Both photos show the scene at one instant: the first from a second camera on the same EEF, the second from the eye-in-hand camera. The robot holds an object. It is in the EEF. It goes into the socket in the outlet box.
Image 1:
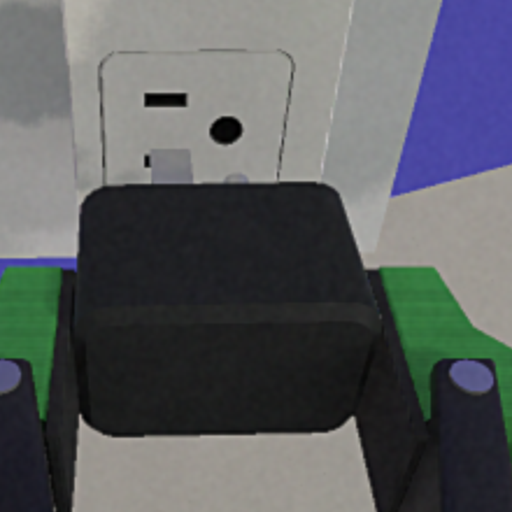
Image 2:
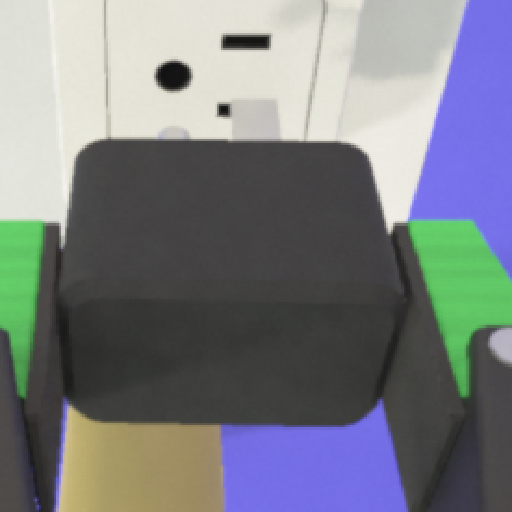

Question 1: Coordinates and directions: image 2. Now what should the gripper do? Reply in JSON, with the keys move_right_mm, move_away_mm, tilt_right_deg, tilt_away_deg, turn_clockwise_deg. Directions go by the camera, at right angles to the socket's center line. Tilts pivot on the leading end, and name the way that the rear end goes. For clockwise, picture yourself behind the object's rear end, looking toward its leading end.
{"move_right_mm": 0.0, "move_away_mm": 0.0, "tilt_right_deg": 0, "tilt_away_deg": 0, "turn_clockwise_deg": 0}
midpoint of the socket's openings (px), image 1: (193, 131)
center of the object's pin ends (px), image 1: (199, 183)
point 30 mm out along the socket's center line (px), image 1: (206, 237)
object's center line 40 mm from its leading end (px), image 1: (222, 365)
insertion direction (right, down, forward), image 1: [-0.02, -0.71, 0.71]
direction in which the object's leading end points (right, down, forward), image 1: [-0.03, -0.71, 0.71]
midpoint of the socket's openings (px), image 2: (210, 76)
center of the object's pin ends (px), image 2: (214, 137)
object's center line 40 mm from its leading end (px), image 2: (225, 346)
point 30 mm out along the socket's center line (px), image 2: (217, 199)
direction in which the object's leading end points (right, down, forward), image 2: [0.03, -0.71, 0.71]
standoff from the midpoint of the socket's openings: 16 mm
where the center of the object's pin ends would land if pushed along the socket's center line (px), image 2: (210, 76)
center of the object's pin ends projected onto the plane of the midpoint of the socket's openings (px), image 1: (193, 131)
